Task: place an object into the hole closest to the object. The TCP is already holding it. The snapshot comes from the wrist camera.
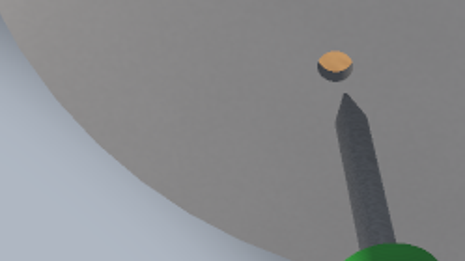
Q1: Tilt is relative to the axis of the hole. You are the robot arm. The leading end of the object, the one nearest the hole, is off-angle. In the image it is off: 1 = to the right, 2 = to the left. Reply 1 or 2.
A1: 2
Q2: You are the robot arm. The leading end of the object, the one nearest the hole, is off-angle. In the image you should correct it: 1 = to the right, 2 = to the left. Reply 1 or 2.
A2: 1
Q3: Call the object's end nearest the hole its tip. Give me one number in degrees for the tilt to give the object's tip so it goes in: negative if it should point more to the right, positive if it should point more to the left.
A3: -7°
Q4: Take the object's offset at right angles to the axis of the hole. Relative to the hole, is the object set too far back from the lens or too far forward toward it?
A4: Too far forward toward the lens, 1.6 mm.
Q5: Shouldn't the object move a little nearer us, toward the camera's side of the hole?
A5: No
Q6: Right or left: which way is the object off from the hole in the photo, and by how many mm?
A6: Right, 1.2 mm
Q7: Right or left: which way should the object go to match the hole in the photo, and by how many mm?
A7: Left, 1.2 mm
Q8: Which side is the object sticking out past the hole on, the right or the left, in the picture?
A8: right
